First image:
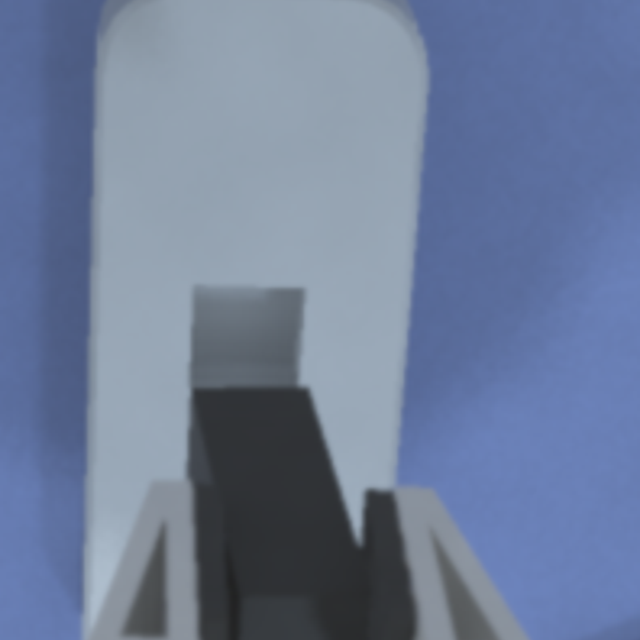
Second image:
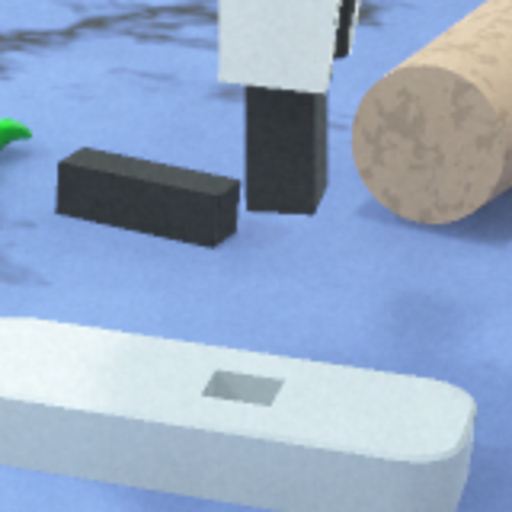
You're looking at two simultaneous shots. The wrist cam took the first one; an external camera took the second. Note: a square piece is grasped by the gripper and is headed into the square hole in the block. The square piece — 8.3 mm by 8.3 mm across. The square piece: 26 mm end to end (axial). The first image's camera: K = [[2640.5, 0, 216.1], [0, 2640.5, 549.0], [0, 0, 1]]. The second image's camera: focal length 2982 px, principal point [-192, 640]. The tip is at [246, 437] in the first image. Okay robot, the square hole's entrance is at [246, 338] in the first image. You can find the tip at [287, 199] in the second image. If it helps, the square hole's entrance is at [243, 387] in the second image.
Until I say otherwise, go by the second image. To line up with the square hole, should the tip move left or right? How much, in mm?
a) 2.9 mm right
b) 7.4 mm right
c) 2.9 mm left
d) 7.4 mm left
c
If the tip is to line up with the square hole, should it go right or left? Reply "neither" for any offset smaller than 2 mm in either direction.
left
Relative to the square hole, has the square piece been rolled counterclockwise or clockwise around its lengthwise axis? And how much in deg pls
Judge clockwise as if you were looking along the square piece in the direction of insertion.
0°
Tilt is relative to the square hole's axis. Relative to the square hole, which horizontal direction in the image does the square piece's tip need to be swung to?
Left
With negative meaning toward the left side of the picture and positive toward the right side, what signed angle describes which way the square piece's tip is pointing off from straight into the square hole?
+6°
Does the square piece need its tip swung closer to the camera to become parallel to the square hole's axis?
yes
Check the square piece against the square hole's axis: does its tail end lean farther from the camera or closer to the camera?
closer
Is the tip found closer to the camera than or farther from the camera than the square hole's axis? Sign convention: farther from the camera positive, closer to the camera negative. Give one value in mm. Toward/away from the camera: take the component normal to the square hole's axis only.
0.6
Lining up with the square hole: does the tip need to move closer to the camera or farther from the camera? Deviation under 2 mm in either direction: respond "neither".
neither
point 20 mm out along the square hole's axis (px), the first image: [256, 446]
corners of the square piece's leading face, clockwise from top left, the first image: [190, 386], [308, 384], [300, 486], [184, 489]
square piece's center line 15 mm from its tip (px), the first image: [276, 551]
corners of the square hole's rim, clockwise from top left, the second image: [215, 369], [285, 380], [271, 406], [200, 395]
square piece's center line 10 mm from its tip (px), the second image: [286, 122]
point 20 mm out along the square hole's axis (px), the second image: [258, 235]
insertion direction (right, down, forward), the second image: [-0.02, 0.88, 0.48]
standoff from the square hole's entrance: 24.5 mm
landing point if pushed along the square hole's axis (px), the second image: [267, 388]
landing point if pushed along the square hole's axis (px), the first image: [234, 305]
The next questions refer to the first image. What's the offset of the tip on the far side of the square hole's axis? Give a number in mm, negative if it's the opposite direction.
-2.9
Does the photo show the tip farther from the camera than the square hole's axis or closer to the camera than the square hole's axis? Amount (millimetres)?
2.9 mm closer
